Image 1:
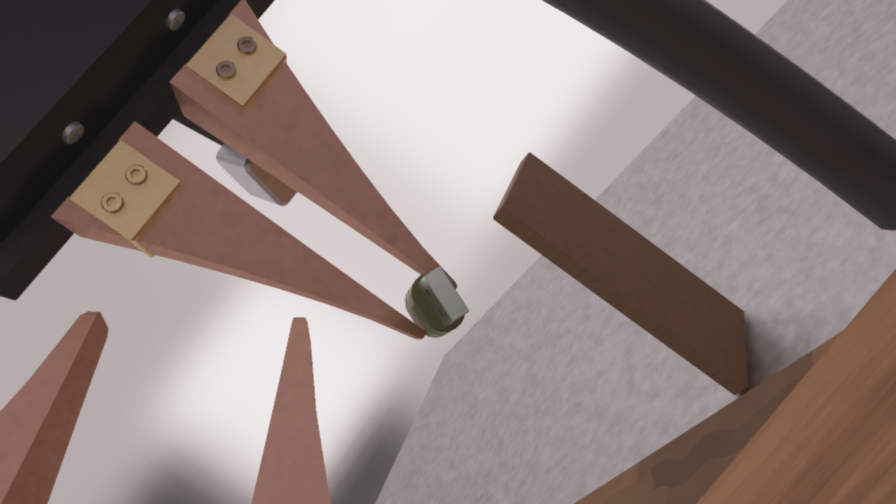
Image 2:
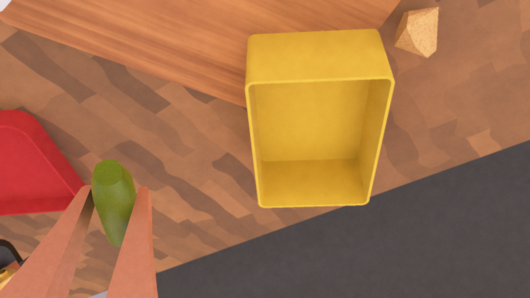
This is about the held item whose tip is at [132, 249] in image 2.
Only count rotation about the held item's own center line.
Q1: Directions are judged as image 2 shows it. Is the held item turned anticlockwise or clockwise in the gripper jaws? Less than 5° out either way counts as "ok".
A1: Anticlockwise
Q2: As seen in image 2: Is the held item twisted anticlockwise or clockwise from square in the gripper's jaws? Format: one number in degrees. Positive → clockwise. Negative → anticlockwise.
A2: -23
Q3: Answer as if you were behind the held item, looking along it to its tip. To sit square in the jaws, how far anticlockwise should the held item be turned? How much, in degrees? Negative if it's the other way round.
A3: -23
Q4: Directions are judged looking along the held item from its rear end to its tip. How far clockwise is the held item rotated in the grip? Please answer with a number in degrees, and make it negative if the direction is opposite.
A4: -23
